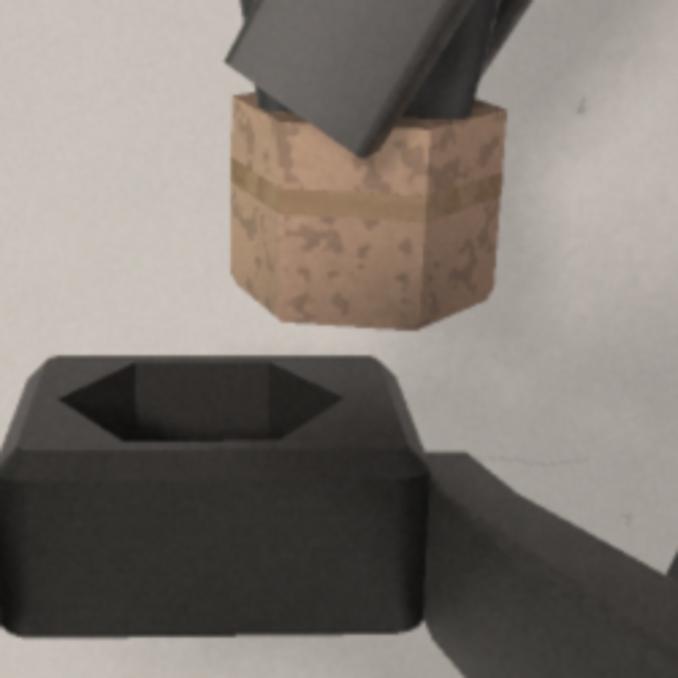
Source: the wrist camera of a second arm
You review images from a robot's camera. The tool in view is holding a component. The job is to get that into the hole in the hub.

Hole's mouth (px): (201, 398)
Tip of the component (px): (360, 292)
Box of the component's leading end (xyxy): [241, 259, 478, 330]
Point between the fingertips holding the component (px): (356, 85)
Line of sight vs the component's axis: 73°
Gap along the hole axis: 9.5 mm
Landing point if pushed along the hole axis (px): (357, 373)
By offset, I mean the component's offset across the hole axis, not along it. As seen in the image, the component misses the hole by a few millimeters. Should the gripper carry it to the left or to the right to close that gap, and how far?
To the left, 17.2 mm
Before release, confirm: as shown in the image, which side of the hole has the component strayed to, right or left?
Right
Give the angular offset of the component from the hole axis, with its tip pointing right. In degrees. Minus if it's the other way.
0
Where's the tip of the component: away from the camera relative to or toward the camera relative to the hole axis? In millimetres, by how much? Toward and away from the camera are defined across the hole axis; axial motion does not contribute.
Away, 9.5 mm
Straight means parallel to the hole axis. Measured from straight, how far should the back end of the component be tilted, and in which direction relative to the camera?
3°, away from the camera
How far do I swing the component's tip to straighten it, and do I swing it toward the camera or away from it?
3°, toward the camera
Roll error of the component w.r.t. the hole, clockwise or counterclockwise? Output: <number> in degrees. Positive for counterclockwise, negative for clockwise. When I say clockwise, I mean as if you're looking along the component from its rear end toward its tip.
-11
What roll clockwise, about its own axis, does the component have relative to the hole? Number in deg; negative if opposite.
11
